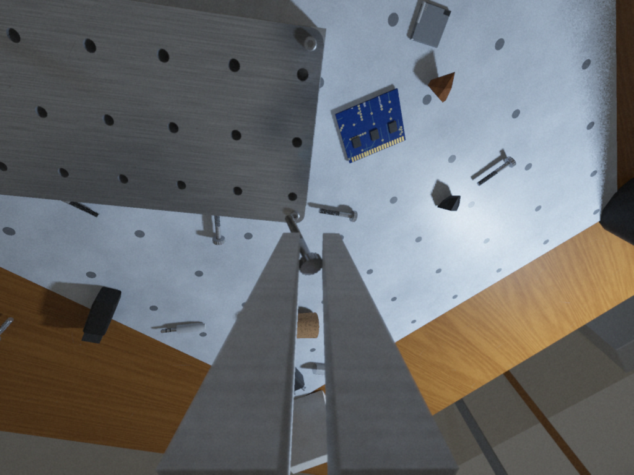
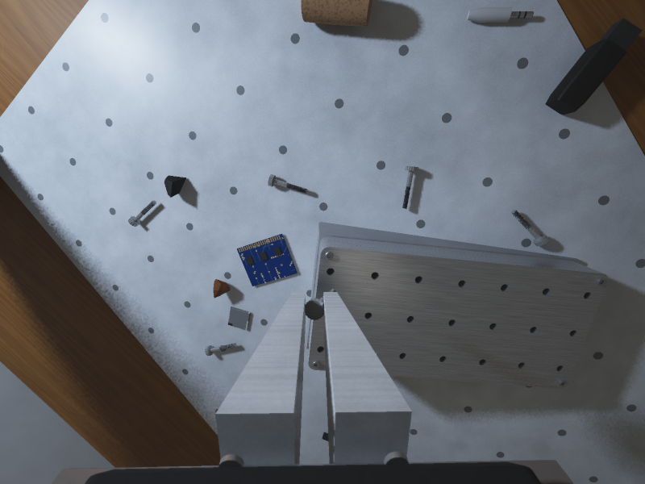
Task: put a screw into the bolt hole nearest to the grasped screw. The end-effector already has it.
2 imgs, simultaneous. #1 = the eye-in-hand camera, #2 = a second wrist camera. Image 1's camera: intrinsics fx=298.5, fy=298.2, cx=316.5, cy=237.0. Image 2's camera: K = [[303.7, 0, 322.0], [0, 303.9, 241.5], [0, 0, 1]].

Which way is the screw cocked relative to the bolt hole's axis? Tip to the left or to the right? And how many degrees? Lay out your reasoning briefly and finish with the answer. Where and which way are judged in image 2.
Tip at (332, 292)
30 mm back along its center line: (314, 309)
If it were straight, that would be at (336, 320)
The difference has a component of 20.1 px to the left
At about 2.15 px/mm, that's 20.1 / 2.15 = 9.3 mm
Its rear end leans asin(9.3 / 30) = 18° that way, so its tip points to the right
Final answer: 18° right
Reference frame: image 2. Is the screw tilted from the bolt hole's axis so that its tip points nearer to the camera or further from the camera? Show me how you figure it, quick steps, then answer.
Tip at (332, 292)
30 mm back along its center line: (314, 309)
If it were straight, that would be at (336, 320)
The difference has a component of 11.5 px nearer to the camera
At about 1.93 px/mm, that's 11.5 / 1.93 = 6.0 mm
Its rear end leans asin(6.0 / 30) = 12° that way, so its tip points further from the camera
Final answer: Further
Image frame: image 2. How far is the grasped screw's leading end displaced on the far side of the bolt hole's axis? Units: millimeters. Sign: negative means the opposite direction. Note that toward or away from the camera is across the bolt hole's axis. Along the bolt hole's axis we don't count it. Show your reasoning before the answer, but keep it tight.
Image 2: tip at (332, 292), bolt hole at (330, 271)
Image 1: tip at (288, 217), bolt hole at (292, 196)
Let g be the gap along the axis, d the offset away from image 2's camera, and s the offset to the right in image 2
s ≈ -0.2 mm
In image 2 it looks 11.5 mm out along the axis: 0.37 g + 0.93 d = 11.5
In image 1 it looks 9.6 mm out along the axis: 0.44 g - 0.86 d + 0.26 s = 9.6
Solving: g = 25.9 mm, d = 2.0 mm
Final answer: 2.0
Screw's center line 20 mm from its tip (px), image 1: (302, 246)
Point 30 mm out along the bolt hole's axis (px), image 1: (288, 225)
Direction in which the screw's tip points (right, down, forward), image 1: [-0.34, -0.64, 0.69]
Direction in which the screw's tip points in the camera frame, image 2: [0.31, -0.11, 0.94]
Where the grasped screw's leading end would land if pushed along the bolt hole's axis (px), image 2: (330, 274)
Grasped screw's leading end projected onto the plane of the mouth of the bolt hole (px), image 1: (292, 193)
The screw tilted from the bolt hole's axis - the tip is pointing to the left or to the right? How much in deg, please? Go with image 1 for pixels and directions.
21° left
